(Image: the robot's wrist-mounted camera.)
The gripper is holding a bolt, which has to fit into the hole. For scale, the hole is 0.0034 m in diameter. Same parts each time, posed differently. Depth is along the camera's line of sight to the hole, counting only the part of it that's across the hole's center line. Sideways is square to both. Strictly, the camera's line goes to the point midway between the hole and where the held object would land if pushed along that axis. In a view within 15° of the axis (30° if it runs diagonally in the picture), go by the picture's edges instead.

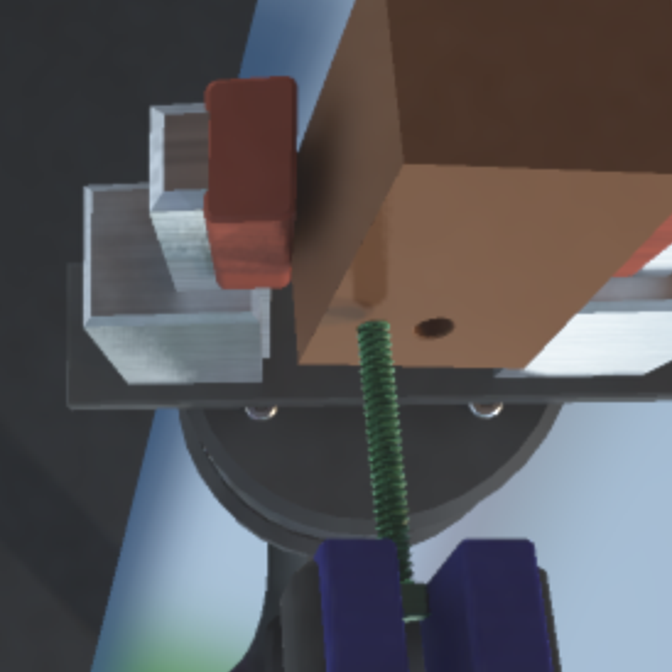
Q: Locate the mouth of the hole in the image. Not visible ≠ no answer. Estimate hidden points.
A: (433, 329)

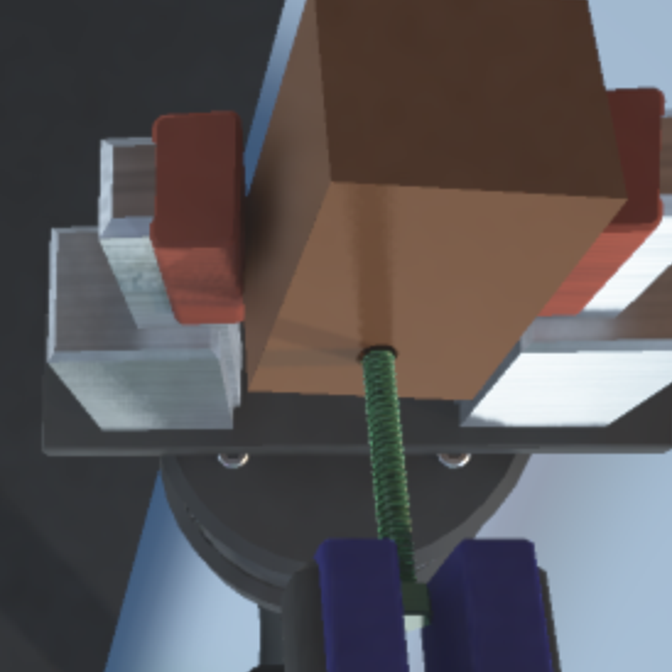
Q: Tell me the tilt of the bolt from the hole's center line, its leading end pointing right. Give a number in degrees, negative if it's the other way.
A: 0
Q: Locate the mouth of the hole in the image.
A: (377, 356)

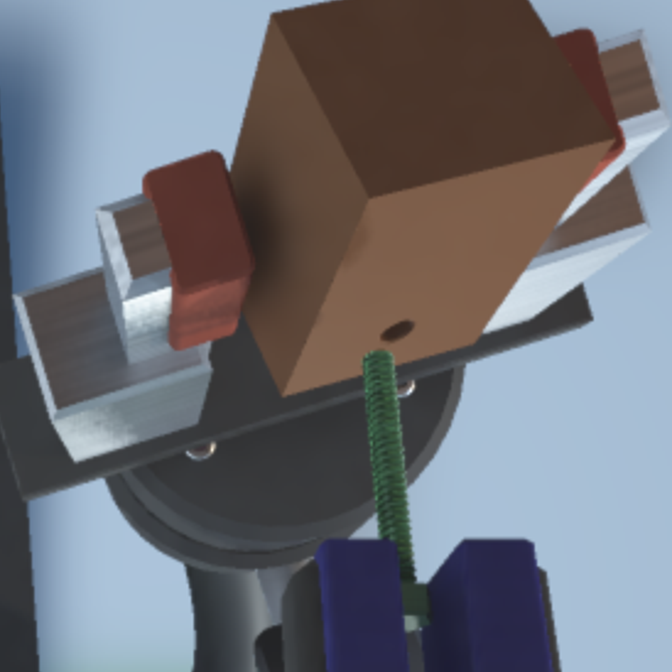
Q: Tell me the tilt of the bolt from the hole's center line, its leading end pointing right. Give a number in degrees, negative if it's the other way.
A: +17
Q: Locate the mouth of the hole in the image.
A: (396, 332)

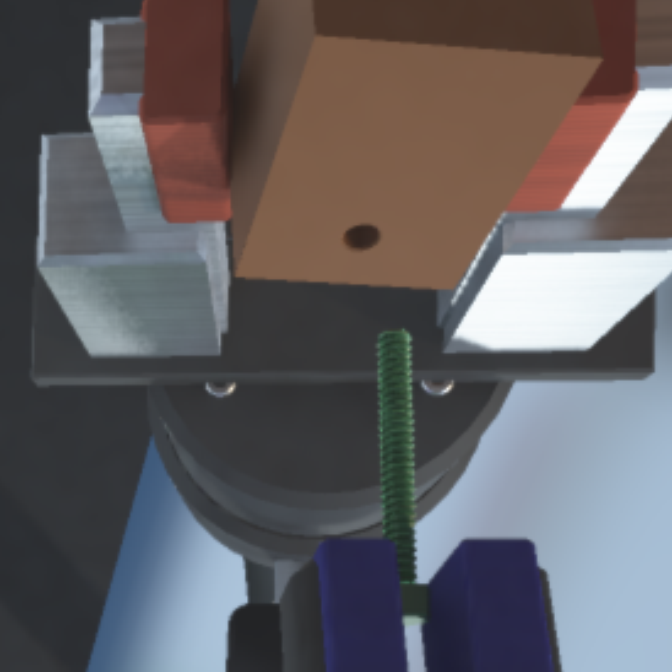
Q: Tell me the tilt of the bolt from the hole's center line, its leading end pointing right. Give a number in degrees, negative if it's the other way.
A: +4
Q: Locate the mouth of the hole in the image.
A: (360, 238)

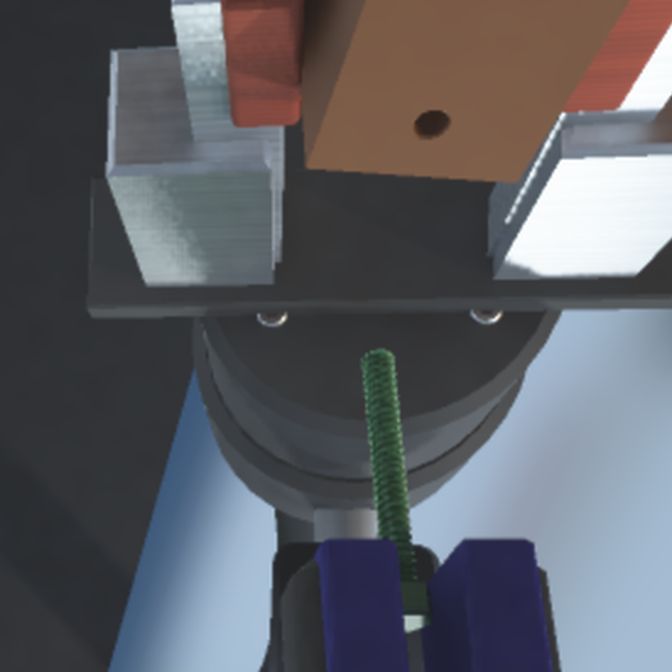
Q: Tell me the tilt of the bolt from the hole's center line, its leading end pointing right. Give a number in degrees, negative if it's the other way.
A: -1
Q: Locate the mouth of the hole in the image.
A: (430, 125)

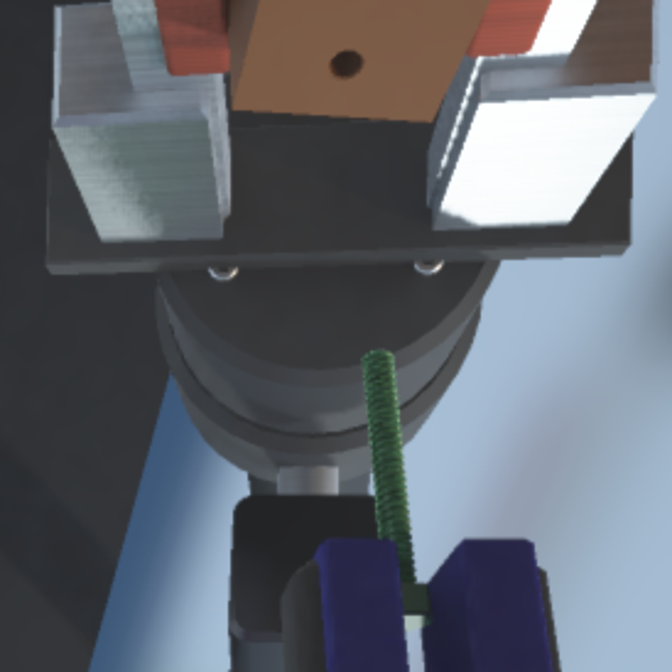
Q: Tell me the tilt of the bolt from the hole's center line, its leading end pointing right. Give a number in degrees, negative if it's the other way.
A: 0
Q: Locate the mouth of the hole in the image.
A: (345, 65)

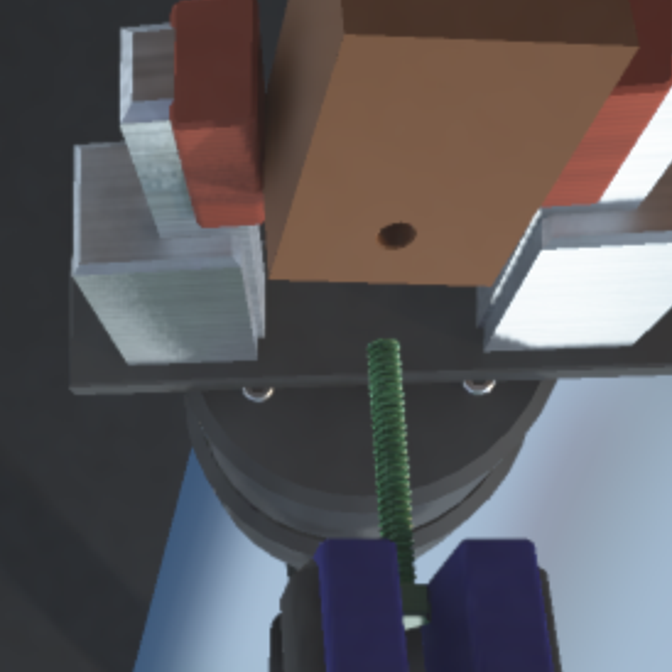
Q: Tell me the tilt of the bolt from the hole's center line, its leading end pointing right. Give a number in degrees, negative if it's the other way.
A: +2
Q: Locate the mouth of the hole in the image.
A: (395, 236)
